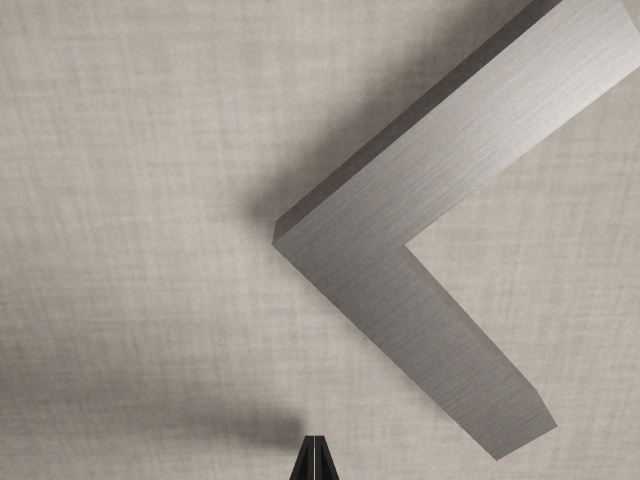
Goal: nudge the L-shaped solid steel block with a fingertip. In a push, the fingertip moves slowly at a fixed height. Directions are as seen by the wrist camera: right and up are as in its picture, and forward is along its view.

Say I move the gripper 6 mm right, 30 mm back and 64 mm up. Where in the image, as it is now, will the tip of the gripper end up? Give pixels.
(340, 228)

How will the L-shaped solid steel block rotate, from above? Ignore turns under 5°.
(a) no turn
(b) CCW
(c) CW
c
